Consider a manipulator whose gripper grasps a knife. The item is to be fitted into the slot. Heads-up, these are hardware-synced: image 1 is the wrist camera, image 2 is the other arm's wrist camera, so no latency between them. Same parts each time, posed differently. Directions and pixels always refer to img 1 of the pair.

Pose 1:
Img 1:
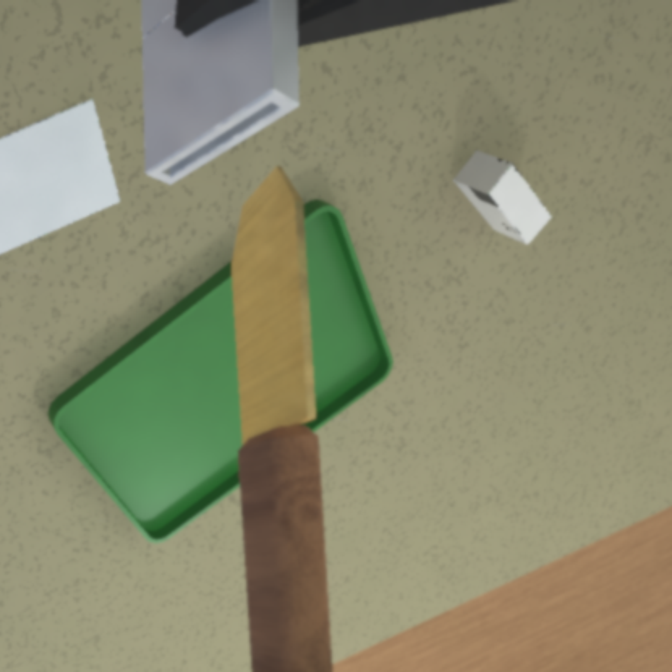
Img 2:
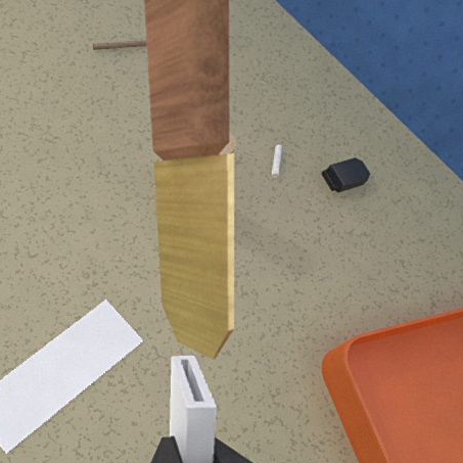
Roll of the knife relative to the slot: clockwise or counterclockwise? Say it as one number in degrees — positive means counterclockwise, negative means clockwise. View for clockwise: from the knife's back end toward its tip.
25
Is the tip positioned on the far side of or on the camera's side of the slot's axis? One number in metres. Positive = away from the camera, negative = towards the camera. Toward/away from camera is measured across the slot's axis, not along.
-0.0054
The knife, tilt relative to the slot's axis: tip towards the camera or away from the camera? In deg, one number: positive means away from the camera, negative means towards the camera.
-3
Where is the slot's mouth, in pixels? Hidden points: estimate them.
[216, 143]
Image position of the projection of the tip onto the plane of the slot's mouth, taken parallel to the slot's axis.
[259, 120]

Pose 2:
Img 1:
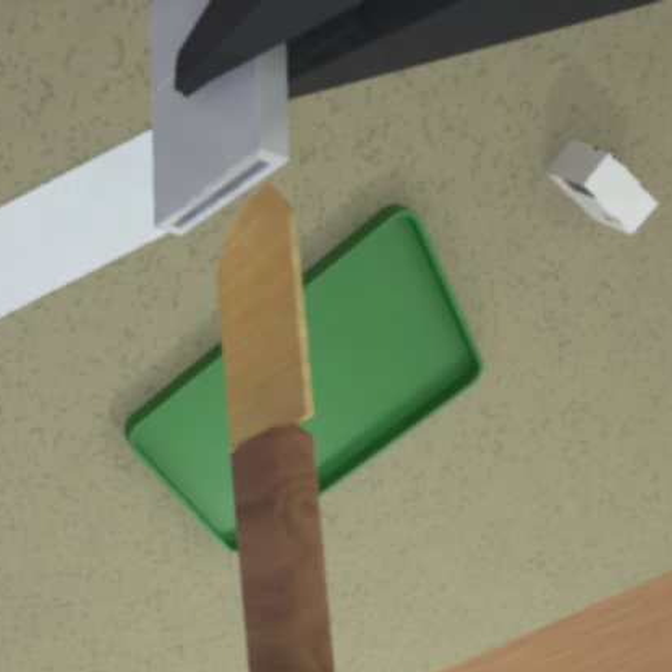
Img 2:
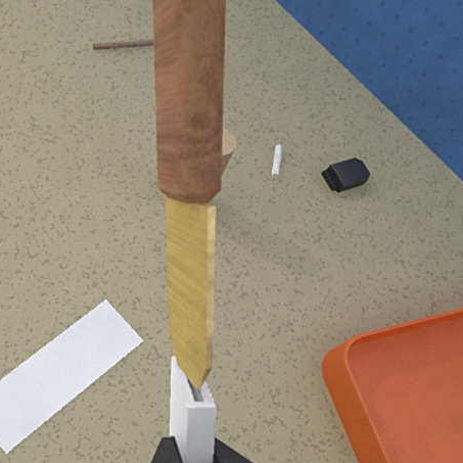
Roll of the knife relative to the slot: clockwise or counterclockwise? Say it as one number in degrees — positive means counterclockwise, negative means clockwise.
12
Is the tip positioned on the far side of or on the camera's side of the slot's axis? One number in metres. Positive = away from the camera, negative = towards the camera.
-0.0039
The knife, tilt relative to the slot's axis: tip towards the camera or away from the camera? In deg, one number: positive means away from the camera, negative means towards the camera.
1
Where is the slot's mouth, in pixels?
[215, 198]
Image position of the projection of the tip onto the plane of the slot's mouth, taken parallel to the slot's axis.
[248, 183]

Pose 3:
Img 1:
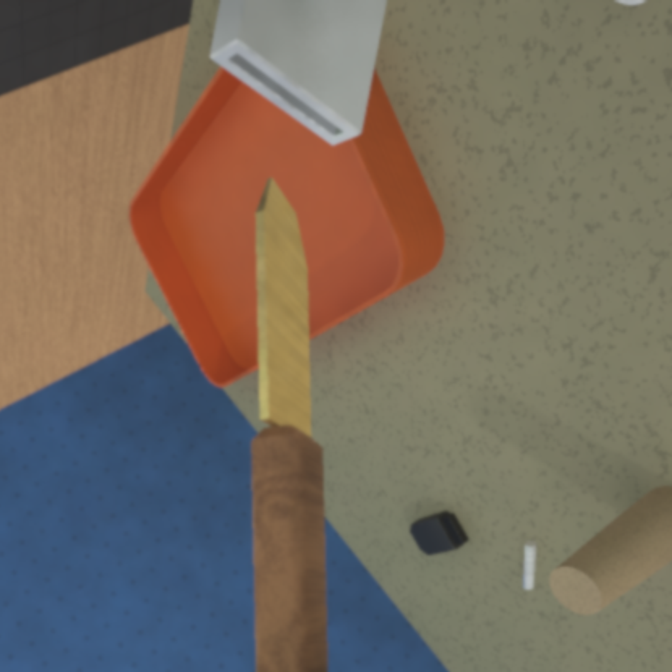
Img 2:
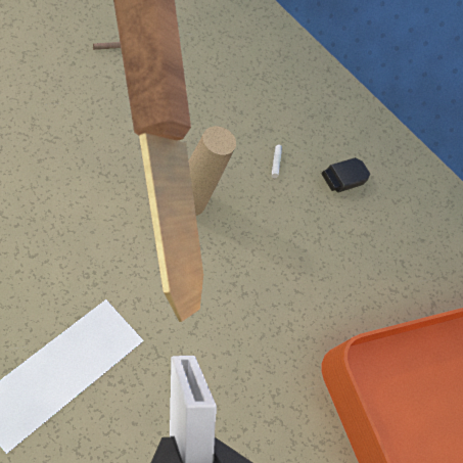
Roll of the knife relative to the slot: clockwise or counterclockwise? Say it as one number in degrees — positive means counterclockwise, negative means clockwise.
-26
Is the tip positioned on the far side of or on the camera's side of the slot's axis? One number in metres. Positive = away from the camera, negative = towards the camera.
0.0010
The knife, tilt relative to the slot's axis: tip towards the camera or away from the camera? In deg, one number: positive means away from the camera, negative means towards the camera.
1
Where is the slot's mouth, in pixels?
[288, 98]
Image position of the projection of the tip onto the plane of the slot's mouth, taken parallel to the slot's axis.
[300, 103]

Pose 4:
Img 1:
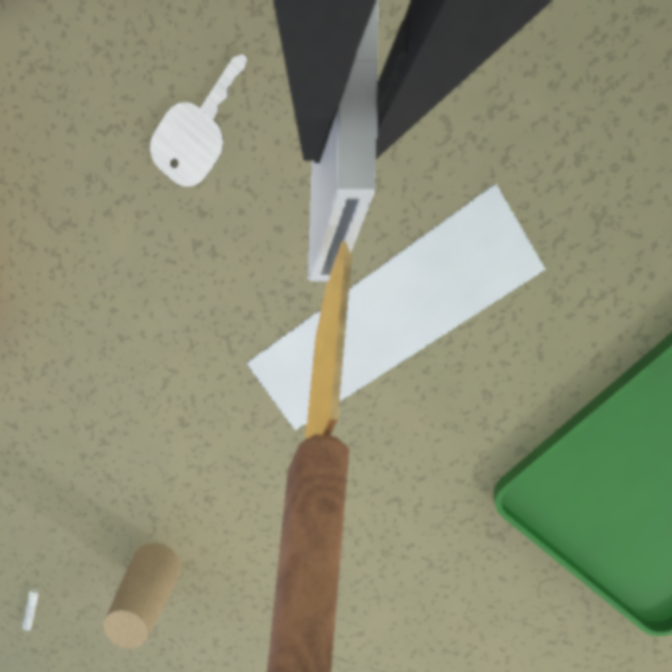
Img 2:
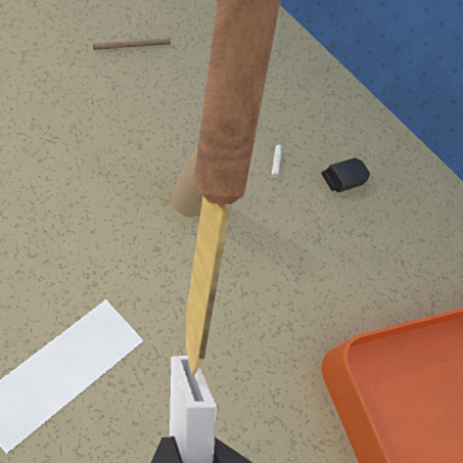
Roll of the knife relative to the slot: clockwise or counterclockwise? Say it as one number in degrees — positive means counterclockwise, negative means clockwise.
-1
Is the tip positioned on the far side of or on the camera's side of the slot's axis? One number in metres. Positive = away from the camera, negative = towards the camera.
0.0026
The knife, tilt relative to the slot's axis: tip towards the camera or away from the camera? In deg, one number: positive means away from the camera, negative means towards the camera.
9
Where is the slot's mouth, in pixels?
[338, 241]
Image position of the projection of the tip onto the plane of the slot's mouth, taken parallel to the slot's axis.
[335, 248]

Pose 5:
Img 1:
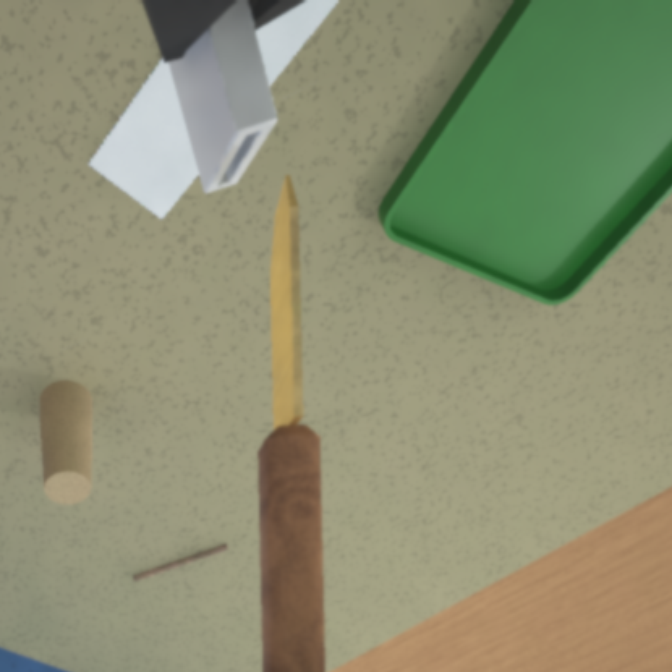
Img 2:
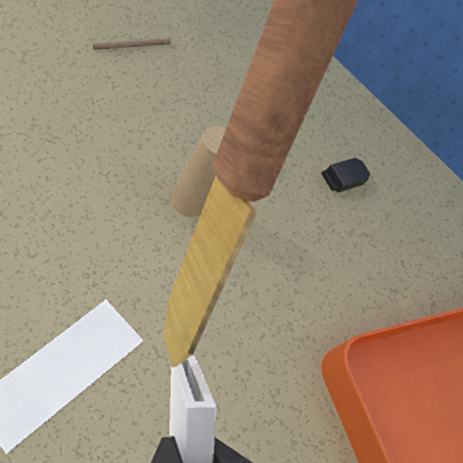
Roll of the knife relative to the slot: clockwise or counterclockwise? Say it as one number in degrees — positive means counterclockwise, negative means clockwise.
5
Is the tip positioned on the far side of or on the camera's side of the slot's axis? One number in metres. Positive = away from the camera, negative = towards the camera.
0.0018
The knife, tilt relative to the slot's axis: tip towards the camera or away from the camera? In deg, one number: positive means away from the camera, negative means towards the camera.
17
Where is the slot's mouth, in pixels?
[237, 161]
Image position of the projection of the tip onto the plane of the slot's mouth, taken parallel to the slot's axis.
[270, 151]

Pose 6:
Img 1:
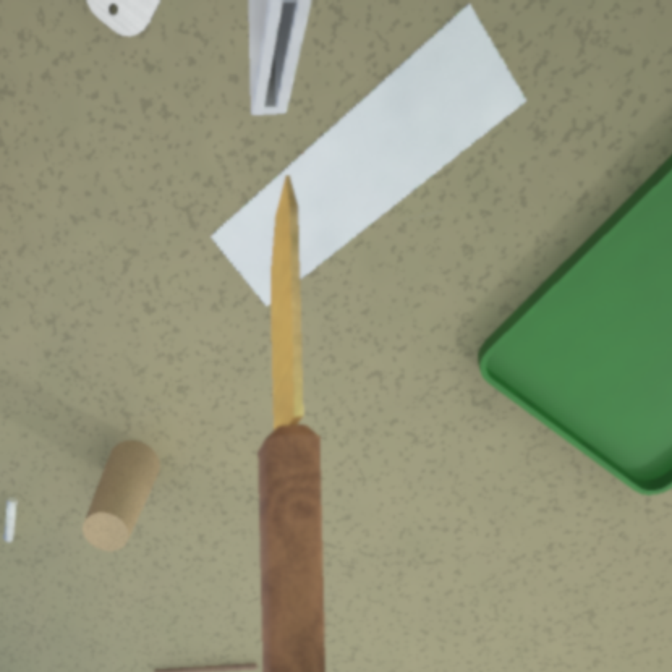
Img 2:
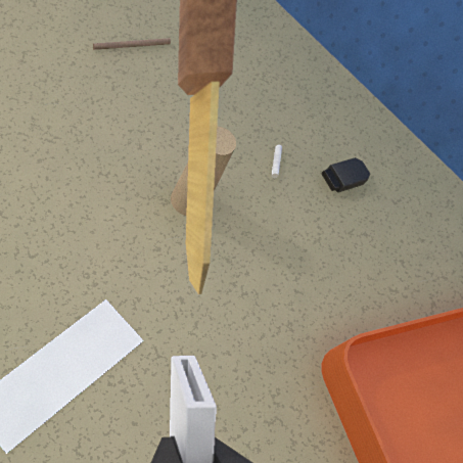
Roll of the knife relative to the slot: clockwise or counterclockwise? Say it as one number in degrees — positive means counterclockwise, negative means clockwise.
0
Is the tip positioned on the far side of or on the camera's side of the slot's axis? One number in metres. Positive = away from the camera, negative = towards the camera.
0.0000
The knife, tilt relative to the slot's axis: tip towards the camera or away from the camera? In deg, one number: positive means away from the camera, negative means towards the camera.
0
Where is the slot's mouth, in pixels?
[278, 60]
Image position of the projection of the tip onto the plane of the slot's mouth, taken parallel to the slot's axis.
[278, 60]
